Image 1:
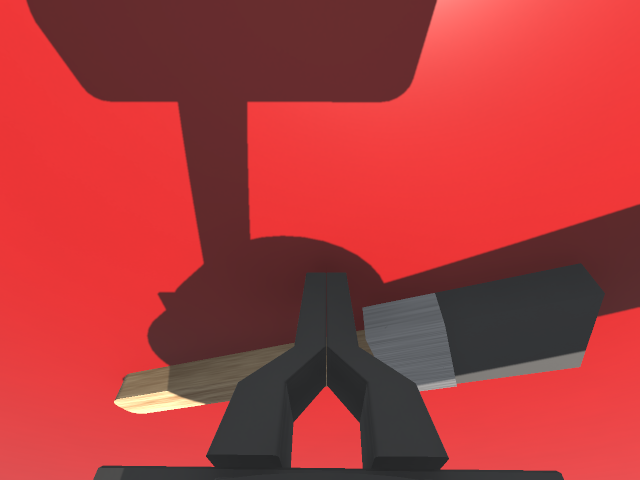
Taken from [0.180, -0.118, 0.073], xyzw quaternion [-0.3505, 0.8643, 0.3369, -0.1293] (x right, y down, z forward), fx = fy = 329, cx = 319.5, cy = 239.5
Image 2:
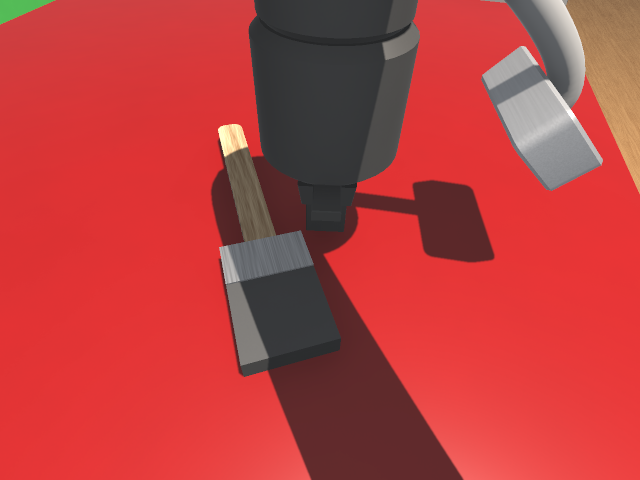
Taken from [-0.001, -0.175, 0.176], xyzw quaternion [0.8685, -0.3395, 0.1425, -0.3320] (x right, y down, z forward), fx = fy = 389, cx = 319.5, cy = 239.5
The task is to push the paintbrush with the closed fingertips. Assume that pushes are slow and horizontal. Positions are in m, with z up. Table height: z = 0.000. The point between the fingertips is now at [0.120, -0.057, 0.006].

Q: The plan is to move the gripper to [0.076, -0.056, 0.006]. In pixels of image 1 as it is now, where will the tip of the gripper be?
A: [404, 346]

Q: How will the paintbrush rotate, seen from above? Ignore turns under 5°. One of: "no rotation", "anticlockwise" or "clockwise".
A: clockwise

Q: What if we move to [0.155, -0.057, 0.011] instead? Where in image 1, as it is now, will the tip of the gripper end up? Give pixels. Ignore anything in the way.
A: [232, 254]

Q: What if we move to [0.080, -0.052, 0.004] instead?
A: [388, 343]
